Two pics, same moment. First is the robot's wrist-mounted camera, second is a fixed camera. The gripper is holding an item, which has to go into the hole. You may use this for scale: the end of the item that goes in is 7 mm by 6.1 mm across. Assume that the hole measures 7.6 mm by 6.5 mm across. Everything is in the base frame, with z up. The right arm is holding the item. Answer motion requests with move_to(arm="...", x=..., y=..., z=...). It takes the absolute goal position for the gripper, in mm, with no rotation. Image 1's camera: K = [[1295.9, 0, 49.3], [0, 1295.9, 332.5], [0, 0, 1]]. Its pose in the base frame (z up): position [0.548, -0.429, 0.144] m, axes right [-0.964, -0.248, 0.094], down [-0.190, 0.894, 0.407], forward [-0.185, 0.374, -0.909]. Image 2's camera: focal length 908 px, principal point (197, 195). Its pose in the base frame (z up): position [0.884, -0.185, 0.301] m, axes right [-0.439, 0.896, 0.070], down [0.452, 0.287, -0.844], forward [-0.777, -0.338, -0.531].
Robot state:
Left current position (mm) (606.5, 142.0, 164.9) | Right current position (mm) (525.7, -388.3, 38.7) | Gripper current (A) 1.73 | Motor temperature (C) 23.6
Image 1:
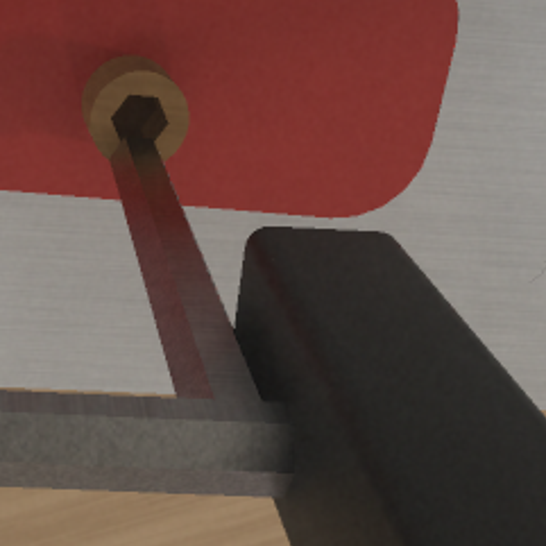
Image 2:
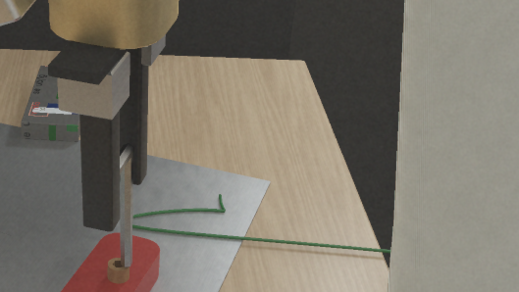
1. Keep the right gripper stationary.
move_to(arm="right", x=525.7, y=-388.3, z=38.7)

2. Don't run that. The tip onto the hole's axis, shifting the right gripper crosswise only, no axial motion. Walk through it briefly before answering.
Now at (525.7, -388.3, 38.7)
Move by (0.6, -4.7, 0.0)
x: 525.7 + 0.6 = 526.3
y: -388.3 - 4.7 = -393.0
z: 38.7 + 0.0 = 38.7
=> move_to(arm="right", x=526.3, y=-393.0, z=38.7)
